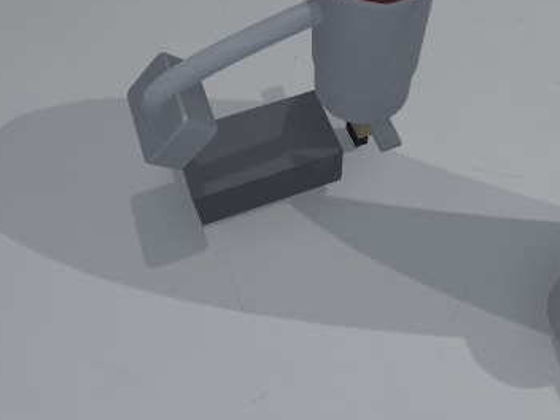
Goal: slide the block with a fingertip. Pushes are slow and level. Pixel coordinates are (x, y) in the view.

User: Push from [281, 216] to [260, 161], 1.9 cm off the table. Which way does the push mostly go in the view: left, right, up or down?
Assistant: up

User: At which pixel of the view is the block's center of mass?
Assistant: [259, 156]

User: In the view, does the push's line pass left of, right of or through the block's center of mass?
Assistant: Through it

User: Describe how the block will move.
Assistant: It slides along with almost no turn.
